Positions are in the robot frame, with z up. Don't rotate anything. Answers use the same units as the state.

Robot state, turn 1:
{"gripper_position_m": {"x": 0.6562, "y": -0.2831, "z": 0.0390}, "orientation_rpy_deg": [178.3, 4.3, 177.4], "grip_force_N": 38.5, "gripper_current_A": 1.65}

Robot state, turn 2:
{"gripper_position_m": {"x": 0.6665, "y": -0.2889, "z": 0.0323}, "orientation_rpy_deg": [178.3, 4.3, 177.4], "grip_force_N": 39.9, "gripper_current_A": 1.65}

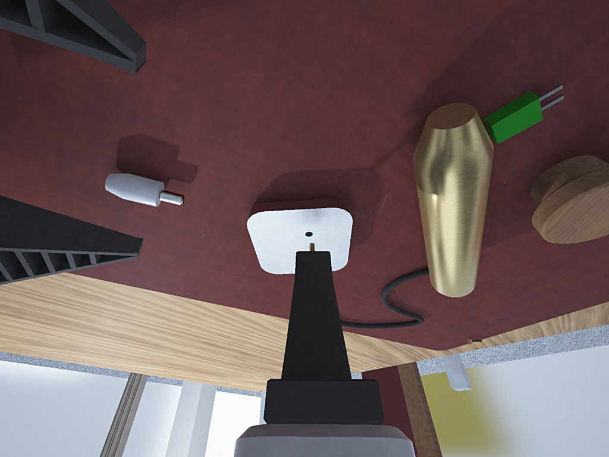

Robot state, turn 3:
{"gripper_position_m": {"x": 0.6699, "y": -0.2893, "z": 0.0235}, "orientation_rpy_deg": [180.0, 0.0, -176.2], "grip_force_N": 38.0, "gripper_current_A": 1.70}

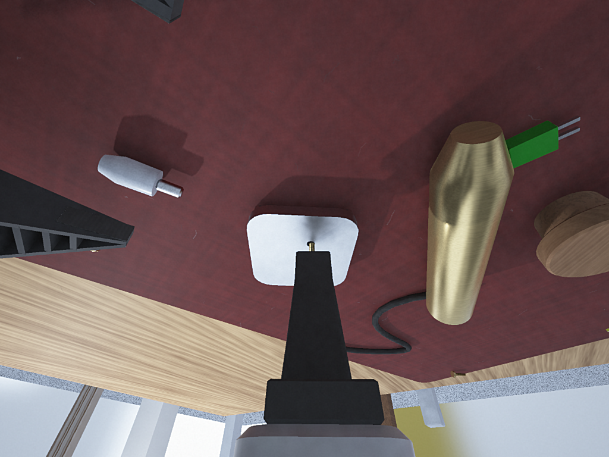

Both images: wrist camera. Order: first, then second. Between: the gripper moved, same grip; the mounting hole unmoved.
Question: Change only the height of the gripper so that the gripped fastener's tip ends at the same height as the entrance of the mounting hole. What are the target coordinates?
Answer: {"x": 0.6699, "y": -0.2893, "z": 0.0233}
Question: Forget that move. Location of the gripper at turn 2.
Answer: {"x": 0.6665, "y": -0.2889, "z": 0.0323}
